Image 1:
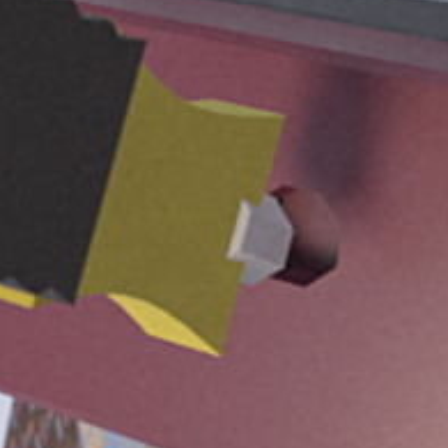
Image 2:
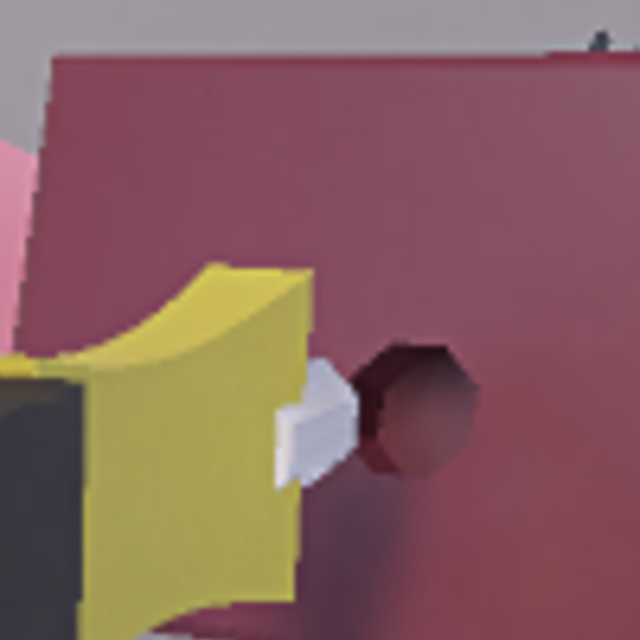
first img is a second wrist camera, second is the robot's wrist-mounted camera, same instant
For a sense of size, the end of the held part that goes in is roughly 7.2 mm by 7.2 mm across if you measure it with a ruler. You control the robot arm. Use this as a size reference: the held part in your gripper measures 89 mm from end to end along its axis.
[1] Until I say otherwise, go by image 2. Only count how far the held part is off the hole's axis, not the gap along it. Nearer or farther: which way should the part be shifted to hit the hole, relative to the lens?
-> Nearer
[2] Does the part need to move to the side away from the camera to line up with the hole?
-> No
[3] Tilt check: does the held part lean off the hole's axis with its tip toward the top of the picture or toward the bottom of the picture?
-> Up
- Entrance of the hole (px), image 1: (293, 236)
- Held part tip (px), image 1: (247, 237)
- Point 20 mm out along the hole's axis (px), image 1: (189, 263)
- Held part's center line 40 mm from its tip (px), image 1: (16, 146)
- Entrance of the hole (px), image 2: (408, 410)
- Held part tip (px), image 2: (299, 416)
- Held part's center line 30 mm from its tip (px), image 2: (54, 516)
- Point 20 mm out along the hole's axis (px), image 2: (286, 377)
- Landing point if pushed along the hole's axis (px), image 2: (380, 435)
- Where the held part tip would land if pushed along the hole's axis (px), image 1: (313, 221)
